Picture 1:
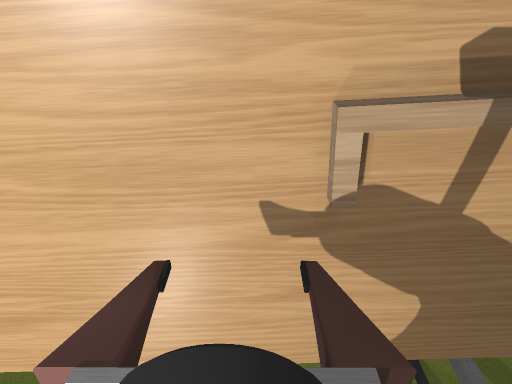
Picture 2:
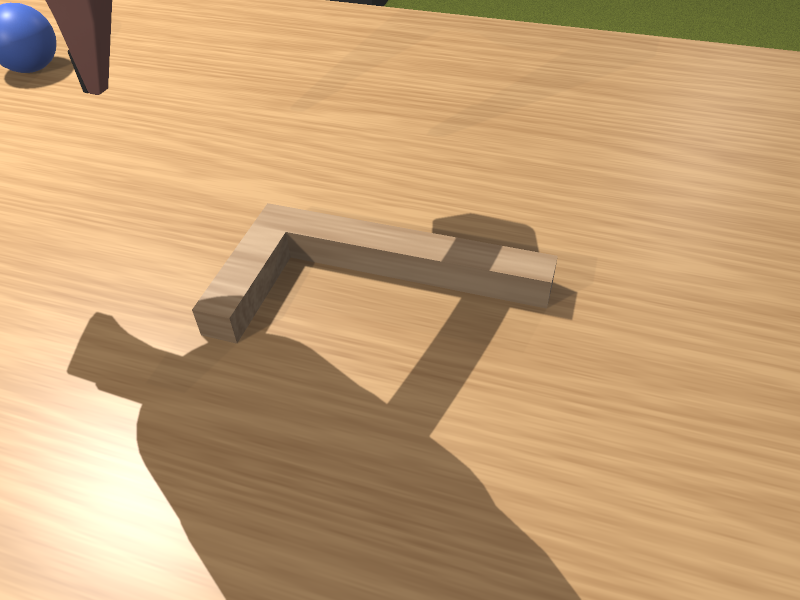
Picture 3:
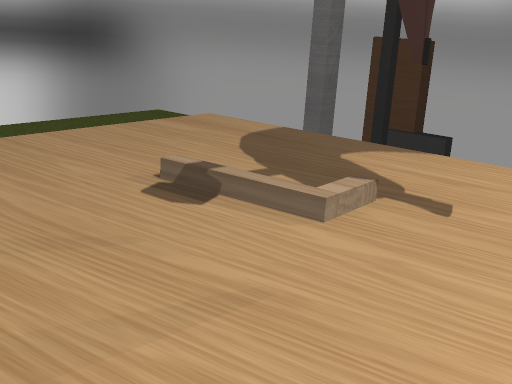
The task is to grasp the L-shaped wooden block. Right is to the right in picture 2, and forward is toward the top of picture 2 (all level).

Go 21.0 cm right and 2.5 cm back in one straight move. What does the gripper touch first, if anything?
Nothing
